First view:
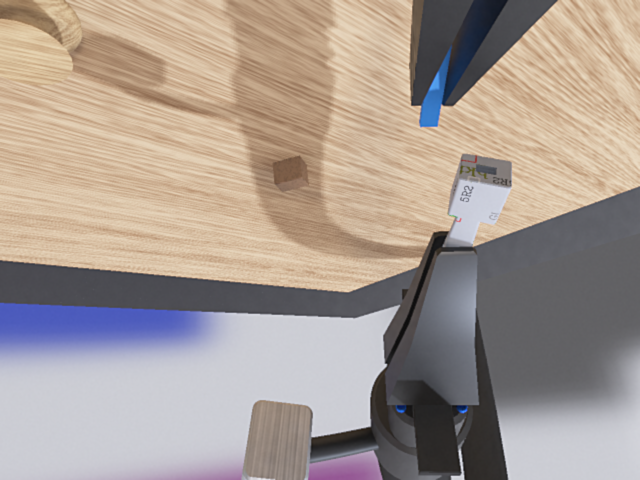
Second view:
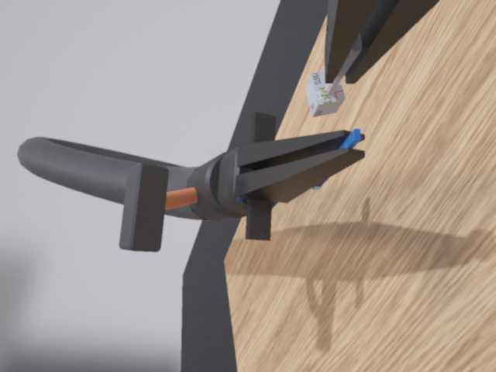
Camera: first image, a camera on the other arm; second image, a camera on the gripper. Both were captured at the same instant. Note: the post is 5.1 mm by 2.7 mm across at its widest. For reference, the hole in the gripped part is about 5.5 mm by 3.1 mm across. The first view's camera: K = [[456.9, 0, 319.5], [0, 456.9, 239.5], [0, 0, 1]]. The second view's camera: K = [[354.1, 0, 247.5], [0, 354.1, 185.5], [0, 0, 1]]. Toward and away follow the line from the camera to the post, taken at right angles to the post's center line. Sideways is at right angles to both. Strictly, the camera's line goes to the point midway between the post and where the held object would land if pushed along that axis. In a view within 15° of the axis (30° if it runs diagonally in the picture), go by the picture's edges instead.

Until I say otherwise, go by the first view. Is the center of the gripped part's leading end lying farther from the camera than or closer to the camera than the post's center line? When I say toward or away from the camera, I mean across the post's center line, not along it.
Closer
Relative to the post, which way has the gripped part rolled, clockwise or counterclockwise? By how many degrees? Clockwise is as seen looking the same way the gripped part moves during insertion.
Counterclockwise, 14°
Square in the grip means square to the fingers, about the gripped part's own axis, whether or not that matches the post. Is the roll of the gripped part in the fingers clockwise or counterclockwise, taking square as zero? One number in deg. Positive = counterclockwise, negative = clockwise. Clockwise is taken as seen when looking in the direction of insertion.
14
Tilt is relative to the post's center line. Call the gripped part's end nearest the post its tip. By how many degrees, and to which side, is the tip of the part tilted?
3° to the right
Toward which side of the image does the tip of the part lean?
Right
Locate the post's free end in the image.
(428,124)
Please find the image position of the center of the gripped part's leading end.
(486,169)
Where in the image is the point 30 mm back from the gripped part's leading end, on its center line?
(460,239)
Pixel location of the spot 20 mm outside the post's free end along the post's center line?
(420,174)
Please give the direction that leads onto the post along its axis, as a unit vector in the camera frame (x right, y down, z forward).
[-0.05, -0.63, -0.77]
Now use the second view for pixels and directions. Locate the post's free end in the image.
(357,134)
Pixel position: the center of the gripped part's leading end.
(321,100)
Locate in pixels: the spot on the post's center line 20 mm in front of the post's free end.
(372,116)
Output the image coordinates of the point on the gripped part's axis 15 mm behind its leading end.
(328,86)
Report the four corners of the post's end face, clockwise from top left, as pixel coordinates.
(354,128), (360,128), (360,139), (354,139)
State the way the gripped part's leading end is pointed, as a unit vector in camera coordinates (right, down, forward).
[0.01, 0.16, 0.99]
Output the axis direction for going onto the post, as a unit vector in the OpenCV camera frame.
[0.01, 0.21, 0.98]
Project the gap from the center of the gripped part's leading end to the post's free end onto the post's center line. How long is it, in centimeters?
0.30 cm
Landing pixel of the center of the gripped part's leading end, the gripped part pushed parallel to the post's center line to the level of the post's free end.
(319,103)
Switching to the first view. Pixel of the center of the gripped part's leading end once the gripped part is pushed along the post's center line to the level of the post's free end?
(488,161)
